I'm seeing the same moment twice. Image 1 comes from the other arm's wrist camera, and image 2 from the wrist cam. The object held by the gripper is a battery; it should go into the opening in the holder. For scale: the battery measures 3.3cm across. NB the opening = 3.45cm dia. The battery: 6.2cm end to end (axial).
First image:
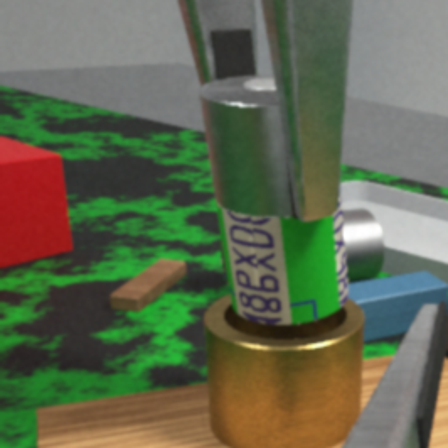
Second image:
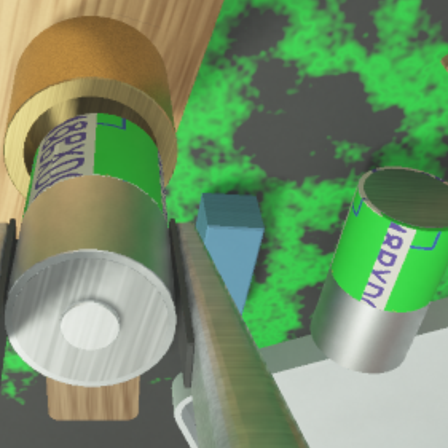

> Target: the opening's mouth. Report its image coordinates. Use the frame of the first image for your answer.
(286, 313)
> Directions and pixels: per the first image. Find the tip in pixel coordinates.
(291, 297)
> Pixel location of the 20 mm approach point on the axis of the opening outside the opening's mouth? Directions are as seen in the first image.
(286, 249)
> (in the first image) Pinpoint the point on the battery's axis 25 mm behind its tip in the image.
(282, 218)
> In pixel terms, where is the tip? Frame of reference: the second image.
(97, 172)
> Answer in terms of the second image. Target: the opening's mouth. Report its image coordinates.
(90, 155)
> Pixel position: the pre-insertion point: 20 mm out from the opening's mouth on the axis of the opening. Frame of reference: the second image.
(90, 202)
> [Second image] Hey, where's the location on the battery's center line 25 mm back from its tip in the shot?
(95, 224)
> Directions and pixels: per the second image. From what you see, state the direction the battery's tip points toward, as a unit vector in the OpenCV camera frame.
[0.03, -0.53, 0.85]
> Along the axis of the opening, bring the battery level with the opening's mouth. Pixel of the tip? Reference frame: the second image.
(97, 163)
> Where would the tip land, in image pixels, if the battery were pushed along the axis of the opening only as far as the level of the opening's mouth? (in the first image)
(291, 309)
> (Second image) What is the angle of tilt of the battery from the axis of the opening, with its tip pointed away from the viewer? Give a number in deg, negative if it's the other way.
7
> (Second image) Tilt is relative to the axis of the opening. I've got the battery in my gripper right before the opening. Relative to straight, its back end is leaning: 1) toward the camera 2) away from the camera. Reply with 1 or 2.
1
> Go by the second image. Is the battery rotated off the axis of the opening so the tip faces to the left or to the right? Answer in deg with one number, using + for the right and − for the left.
2
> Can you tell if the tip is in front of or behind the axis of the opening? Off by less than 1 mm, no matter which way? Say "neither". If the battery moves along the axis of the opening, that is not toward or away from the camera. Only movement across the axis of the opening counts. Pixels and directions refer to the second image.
Behind
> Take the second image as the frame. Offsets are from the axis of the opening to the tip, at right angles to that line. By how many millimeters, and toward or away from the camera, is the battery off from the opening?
2.5 mm away from the camera.
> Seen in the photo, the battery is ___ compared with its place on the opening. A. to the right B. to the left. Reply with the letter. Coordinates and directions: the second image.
A
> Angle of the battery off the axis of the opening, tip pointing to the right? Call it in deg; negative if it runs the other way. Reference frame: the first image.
5
